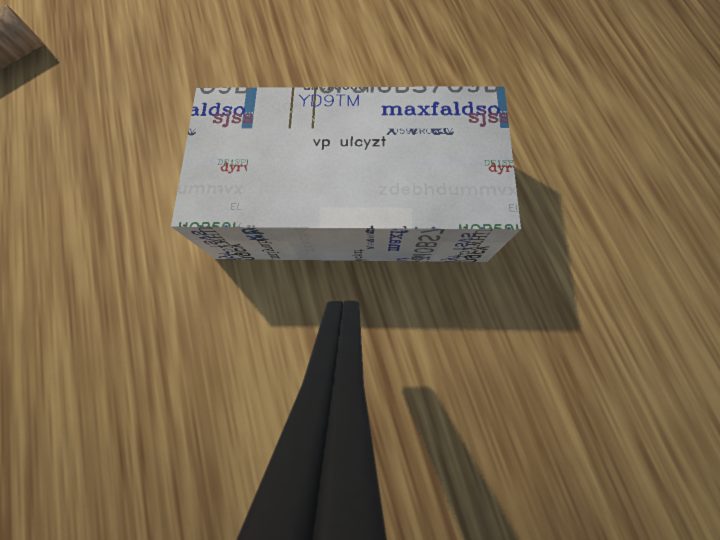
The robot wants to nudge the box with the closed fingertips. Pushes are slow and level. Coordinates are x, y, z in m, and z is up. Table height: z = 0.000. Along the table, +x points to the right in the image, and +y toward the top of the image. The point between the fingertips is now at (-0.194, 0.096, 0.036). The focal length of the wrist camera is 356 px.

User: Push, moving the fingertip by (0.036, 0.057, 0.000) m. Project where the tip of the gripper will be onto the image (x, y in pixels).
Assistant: (430, 170)

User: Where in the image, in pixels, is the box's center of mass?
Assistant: (348, 179)

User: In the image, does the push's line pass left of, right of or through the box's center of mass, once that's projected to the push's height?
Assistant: Right of it

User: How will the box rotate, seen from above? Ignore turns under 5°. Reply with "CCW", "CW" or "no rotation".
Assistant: CCW

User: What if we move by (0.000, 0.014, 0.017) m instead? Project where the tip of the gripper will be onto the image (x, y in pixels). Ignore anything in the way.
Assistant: (340, 255)

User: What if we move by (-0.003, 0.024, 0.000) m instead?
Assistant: (335, 246)
